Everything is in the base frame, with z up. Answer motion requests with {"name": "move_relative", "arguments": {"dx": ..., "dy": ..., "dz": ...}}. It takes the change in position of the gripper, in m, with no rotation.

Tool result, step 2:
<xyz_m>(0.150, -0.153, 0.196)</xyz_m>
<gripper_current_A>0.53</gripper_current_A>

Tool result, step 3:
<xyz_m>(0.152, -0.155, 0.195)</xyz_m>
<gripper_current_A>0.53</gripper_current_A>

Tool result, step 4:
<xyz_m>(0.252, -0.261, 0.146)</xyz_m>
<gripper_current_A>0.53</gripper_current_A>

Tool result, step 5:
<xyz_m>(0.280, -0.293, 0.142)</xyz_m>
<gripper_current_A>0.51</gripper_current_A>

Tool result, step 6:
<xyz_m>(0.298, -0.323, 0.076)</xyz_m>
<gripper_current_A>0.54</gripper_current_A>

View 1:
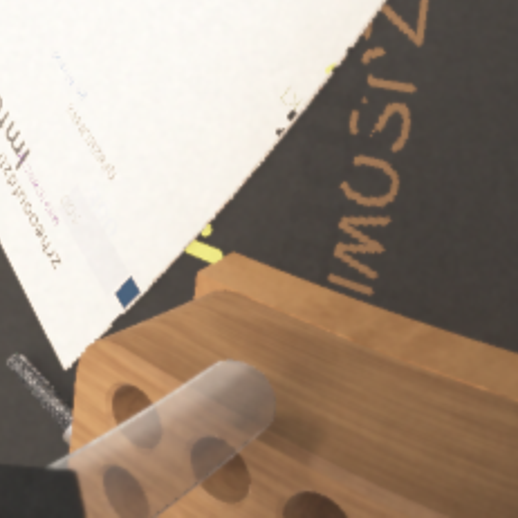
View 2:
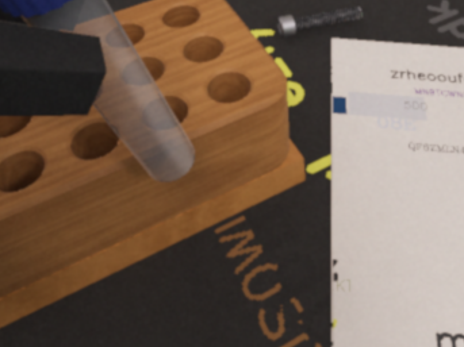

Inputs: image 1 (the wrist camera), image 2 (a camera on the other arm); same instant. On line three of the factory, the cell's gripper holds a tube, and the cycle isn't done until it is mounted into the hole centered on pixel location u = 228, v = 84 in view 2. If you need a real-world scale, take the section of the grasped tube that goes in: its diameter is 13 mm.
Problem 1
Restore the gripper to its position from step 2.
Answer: {"name": "move_relative", "arguments": {"dx": -0.148, "dy": 0.170, "dz": 0.120}}
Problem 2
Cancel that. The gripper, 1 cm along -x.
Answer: {"name": "move_relative", "arguments": {"dx": -0.010, "dy": 0.000, "dz": 0.000}}
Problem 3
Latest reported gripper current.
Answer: 0.54 A
